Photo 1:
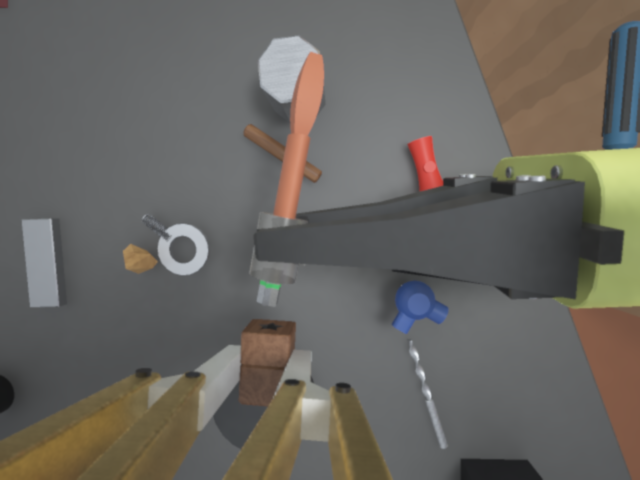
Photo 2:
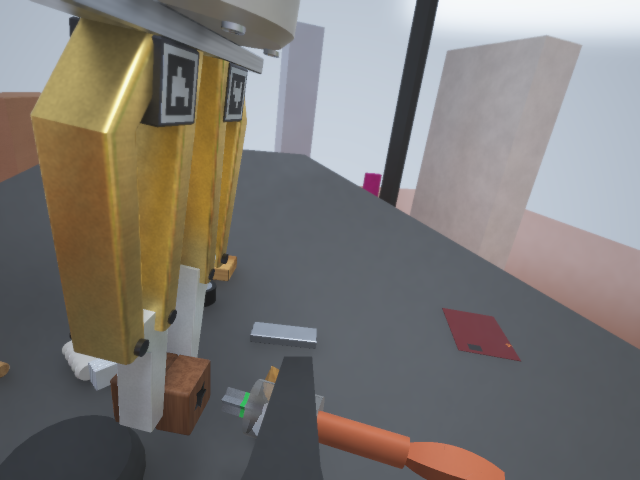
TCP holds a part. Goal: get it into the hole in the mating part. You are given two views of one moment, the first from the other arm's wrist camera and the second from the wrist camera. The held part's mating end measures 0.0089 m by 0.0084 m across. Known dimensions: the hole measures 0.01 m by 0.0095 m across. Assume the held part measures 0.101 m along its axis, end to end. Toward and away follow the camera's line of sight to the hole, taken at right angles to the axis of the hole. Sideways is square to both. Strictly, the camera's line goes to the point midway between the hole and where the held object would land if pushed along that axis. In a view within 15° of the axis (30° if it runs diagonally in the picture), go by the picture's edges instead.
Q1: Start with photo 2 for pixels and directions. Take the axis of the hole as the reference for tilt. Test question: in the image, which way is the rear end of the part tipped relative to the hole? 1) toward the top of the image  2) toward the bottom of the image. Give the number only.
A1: 2

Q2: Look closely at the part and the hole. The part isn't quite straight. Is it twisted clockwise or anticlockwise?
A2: anticlockwise

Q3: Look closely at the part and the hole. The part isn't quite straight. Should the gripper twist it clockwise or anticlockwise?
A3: clockwise

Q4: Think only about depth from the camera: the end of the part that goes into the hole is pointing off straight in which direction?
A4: Away from the camera

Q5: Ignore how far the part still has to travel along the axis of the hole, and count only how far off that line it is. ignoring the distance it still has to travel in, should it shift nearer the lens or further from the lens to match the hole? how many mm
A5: nearer the lens, 1.2 mm

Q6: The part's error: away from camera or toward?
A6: Away from the camera.

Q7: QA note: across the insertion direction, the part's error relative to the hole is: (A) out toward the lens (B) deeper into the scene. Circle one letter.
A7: B

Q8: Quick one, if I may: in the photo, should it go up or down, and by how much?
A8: Down, 1.1 mm
